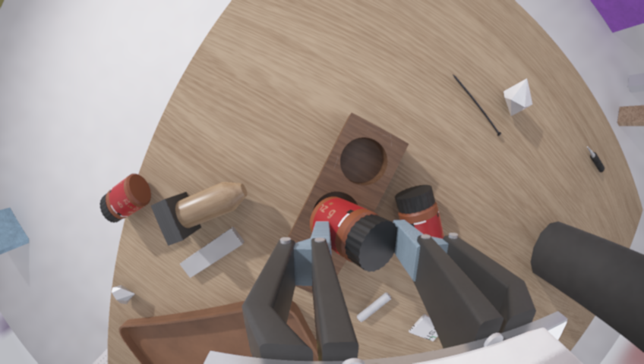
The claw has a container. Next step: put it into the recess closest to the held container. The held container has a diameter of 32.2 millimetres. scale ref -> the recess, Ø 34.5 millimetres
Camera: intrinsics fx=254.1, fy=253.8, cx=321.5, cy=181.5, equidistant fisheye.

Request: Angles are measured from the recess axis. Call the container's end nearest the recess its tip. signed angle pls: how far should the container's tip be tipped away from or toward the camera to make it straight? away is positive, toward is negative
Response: +12°

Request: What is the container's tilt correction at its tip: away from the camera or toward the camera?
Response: The tip needs 12° away from the camera.

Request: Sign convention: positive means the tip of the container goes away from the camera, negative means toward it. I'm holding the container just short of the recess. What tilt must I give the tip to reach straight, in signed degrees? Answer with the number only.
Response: 12

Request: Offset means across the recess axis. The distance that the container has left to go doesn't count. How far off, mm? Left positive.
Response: 5.9 mm

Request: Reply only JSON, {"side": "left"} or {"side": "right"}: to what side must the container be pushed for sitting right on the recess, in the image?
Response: {"side": "right"}

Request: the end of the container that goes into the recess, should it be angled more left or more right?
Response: right

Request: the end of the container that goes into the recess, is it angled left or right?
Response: left
